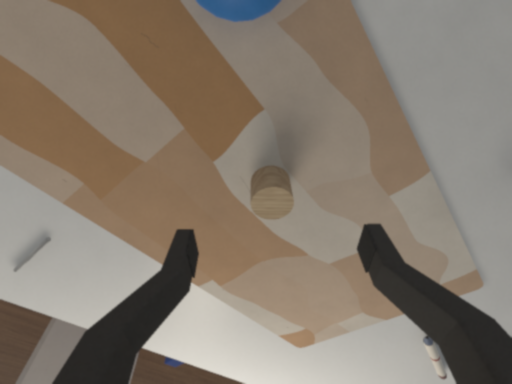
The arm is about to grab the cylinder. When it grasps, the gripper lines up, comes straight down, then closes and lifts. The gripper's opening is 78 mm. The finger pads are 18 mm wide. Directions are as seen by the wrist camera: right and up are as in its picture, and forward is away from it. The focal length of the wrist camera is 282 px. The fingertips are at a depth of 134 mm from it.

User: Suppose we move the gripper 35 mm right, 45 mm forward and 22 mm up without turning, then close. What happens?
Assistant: A finger hits the cylinder on the way in.
